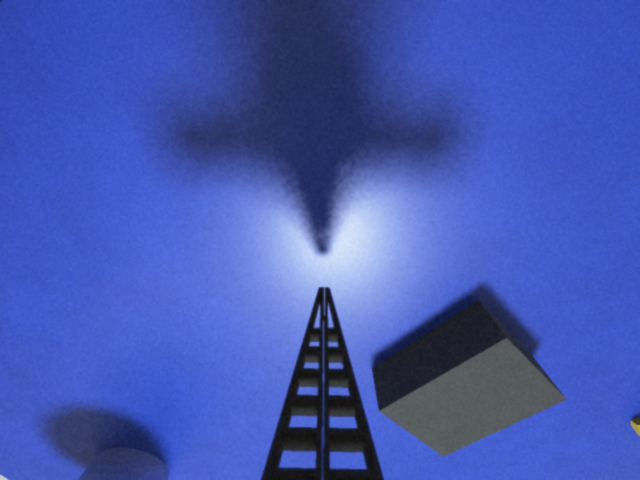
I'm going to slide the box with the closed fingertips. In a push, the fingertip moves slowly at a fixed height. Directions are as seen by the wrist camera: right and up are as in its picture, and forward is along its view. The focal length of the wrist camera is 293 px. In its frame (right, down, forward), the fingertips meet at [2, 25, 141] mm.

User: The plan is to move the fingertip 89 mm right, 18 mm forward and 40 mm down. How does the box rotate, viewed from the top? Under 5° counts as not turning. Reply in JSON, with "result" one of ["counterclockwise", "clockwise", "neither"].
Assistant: {"result": "clockwise"}

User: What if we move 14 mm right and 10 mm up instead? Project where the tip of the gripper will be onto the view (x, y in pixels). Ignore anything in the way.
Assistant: [353, 271]

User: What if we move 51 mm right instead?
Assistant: [430, 291]
